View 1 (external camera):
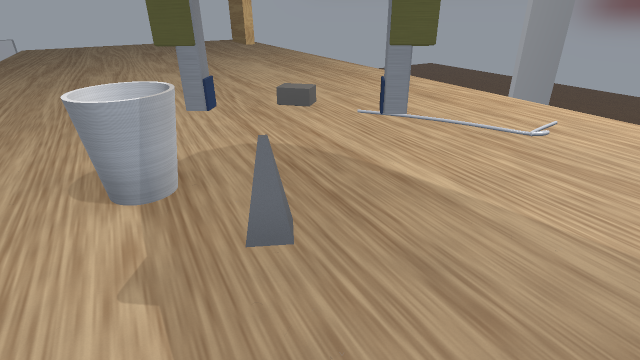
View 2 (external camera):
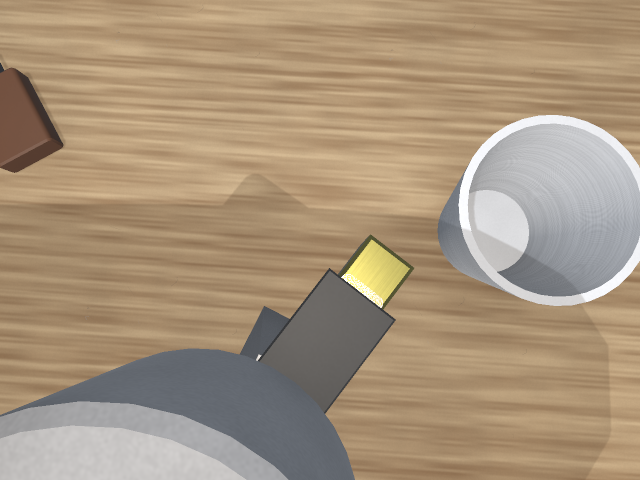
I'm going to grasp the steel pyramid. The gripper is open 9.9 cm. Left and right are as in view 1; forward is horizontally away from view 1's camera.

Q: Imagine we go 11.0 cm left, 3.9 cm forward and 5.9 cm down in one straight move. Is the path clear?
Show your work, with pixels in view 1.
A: Path of the gripper's tip: (294, 109) to (155, 175)
Height above the table: 8.1 cm to 2.2 cm
After 5.2 cm, a finger hits the cup at (130, 100).
Answer: No
